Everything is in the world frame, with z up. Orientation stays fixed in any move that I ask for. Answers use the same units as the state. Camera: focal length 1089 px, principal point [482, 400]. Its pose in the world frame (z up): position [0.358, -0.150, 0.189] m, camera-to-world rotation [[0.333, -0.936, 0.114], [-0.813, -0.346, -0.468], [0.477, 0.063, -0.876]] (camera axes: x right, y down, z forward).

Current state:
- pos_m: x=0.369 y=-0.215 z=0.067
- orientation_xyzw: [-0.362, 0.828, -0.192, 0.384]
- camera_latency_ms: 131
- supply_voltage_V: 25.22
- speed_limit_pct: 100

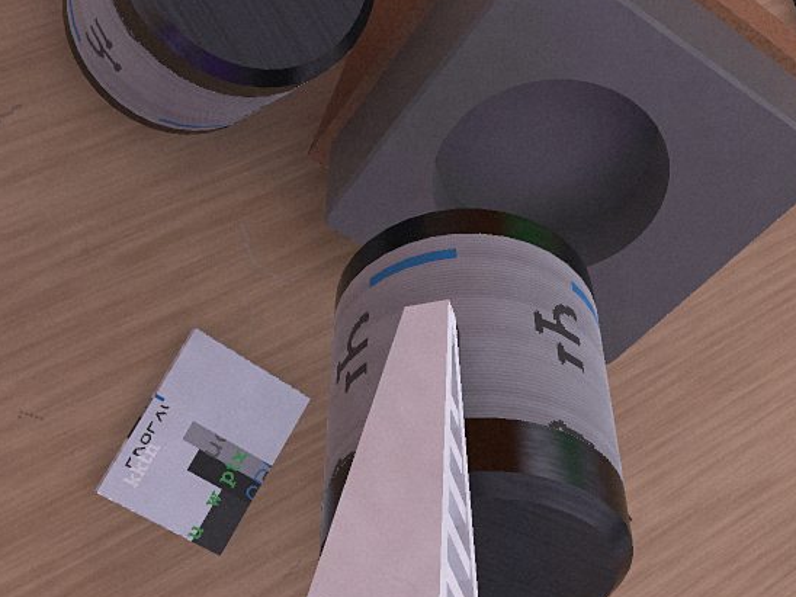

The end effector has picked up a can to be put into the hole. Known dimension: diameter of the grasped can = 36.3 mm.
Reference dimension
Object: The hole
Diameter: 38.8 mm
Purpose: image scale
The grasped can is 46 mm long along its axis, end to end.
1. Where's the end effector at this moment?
x=0.369 y=-0.215 z=0.067
